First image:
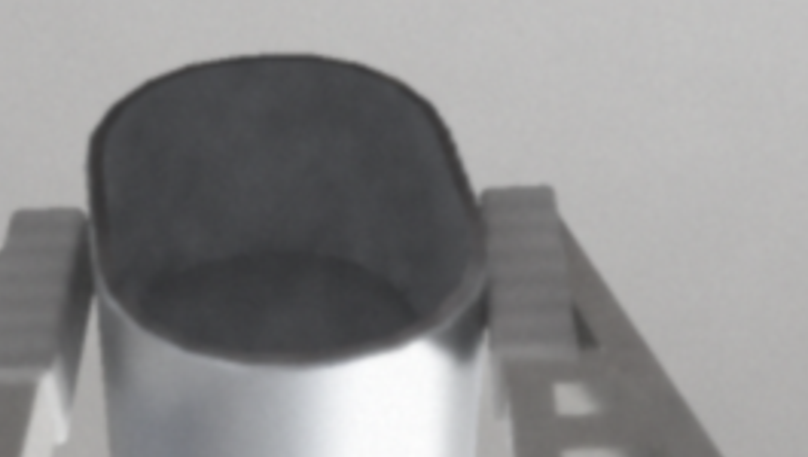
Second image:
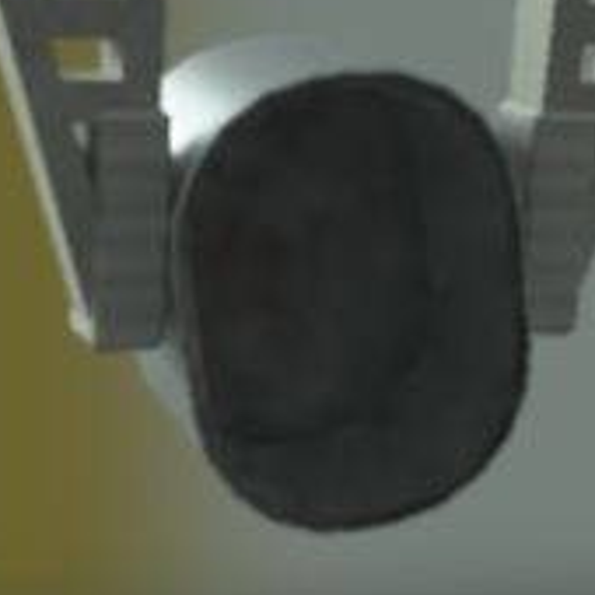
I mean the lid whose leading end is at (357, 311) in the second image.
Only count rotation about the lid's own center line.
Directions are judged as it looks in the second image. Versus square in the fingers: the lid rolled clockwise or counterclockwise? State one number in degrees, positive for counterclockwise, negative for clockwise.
10.7
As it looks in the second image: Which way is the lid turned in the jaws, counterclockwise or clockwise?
counterclockwise
